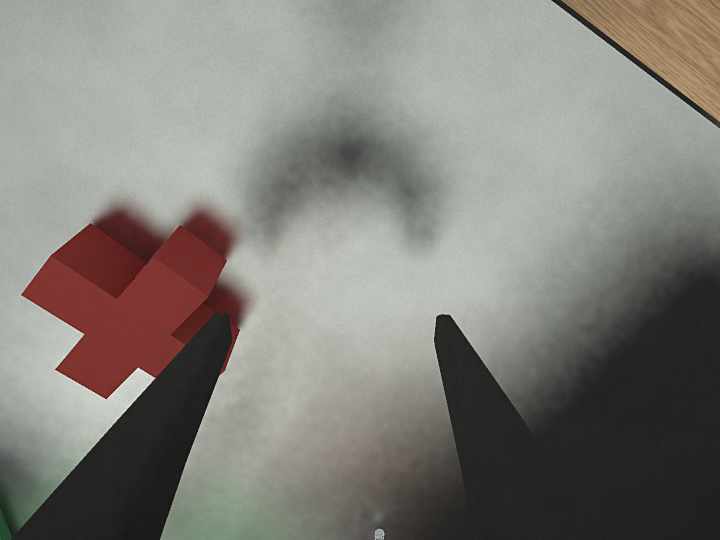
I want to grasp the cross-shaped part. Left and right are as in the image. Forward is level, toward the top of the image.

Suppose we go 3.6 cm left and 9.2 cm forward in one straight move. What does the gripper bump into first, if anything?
Nothing
